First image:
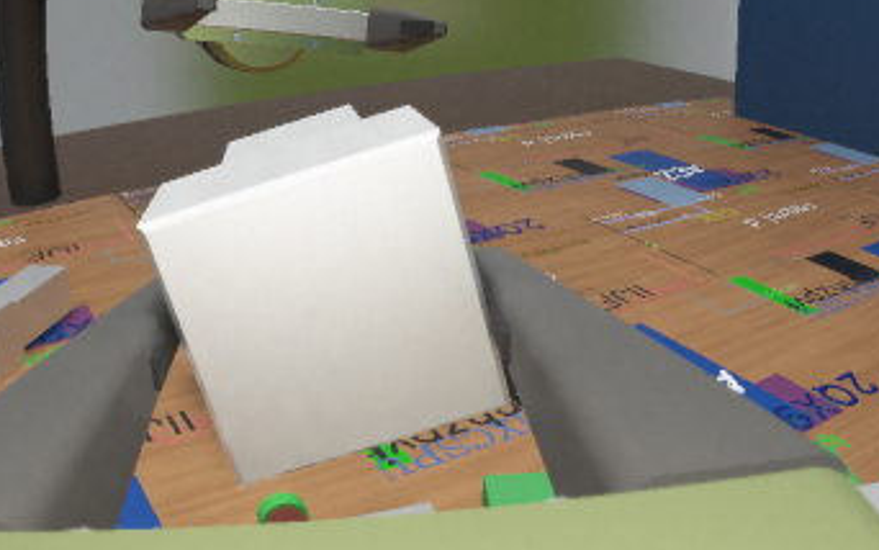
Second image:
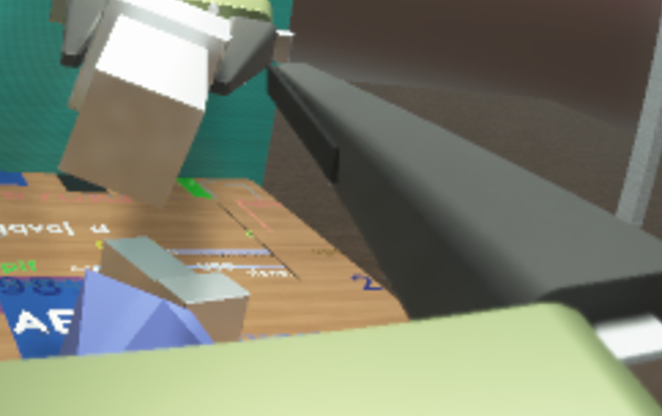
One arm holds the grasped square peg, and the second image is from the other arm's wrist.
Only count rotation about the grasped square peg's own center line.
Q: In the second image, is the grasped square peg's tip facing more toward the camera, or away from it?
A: toward

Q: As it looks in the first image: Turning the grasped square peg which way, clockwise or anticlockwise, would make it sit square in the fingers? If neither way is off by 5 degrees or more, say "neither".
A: clockwise

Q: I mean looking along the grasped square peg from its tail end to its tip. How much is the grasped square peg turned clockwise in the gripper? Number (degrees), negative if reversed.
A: -12
